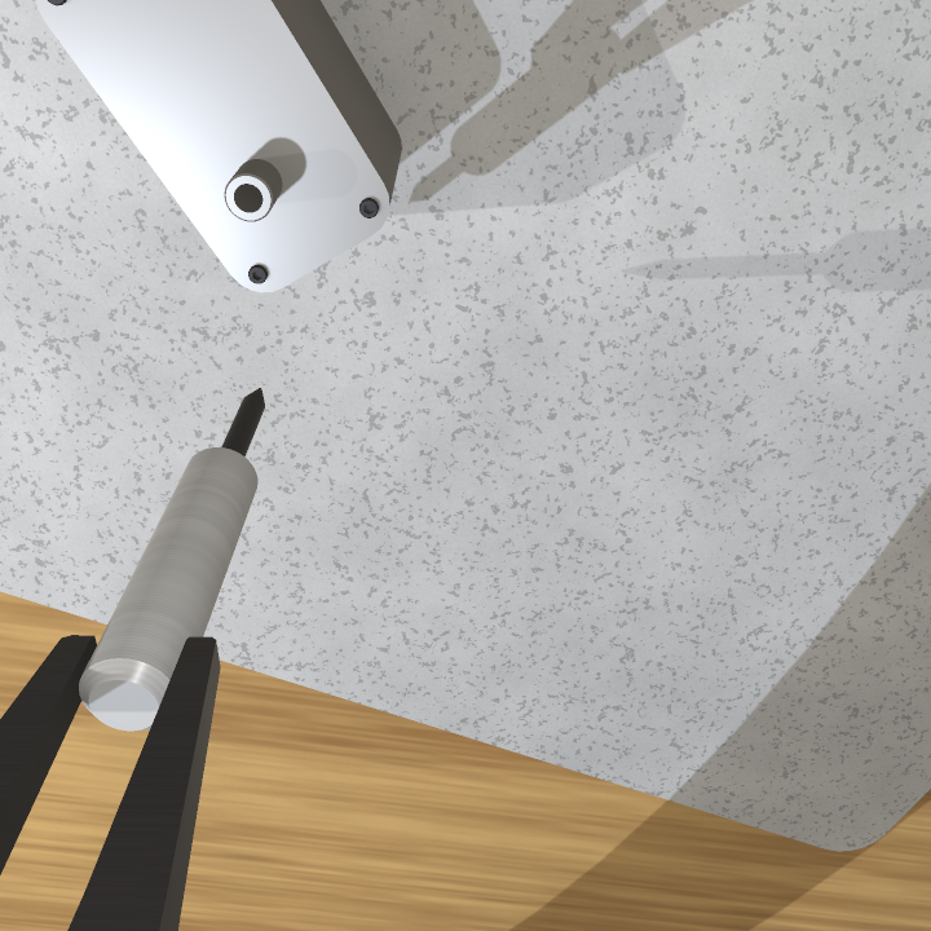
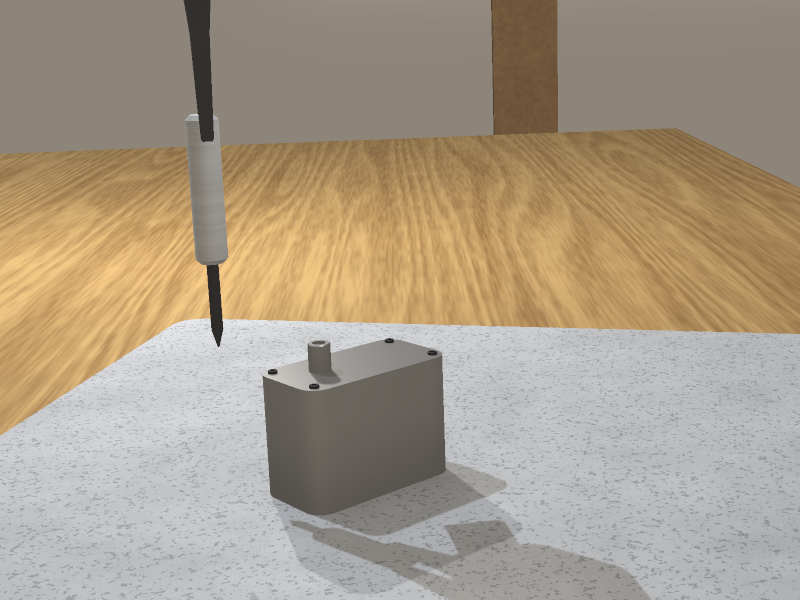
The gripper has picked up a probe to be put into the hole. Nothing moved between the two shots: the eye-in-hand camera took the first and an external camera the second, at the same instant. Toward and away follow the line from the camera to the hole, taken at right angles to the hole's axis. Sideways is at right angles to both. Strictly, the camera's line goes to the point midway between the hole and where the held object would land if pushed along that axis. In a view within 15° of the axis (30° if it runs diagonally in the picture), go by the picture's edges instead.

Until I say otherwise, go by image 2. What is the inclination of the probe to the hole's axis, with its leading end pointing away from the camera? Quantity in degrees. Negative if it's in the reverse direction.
-1

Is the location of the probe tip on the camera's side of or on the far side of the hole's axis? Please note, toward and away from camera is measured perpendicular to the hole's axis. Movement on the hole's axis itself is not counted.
camera's side

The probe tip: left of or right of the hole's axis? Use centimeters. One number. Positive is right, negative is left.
-4.2
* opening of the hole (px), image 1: x=248, y=198
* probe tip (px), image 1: x=260, y=389
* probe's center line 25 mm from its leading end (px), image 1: x=236, y=444
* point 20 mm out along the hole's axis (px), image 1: x=227, y=227
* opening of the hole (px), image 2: x=318, y=342
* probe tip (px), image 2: x=218, y=346
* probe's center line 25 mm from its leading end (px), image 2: x=214, y=288
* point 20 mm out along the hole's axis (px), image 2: x=316, y=296
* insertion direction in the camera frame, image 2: [0.04, 0.97, 0.24]
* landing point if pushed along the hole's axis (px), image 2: x=218, y=350
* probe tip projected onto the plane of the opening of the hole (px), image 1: x=261, y=386
